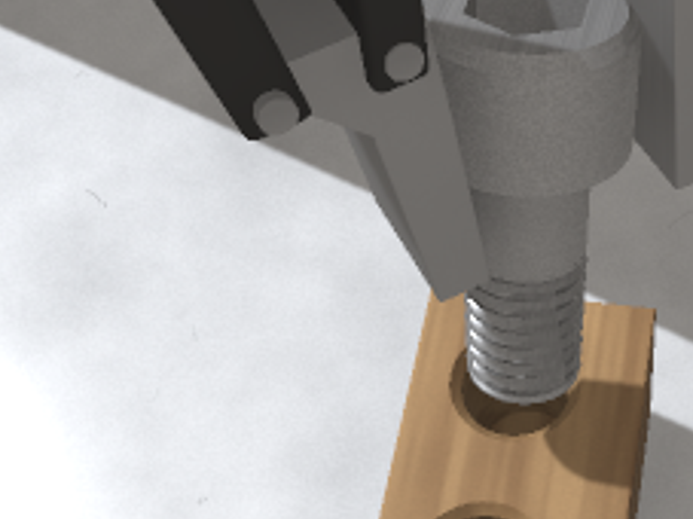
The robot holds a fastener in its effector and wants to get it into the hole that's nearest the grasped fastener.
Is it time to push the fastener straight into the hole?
Not yet. Swing the fastener's back end 7° left and 18° to the near side, pivoting on its lower end. Shift the fastener 1.9 mm left and 4.5 mm to the far side. Then slide it straight in.

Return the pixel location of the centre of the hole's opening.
(515, 381)

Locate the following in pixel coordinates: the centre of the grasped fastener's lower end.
(524, 368)

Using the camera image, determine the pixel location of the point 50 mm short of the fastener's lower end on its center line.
(526, 101)

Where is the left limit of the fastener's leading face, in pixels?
(471, 371)

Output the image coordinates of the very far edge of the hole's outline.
(507, 335)

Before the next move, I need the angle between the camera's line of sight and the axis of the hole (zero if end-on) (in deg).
30°
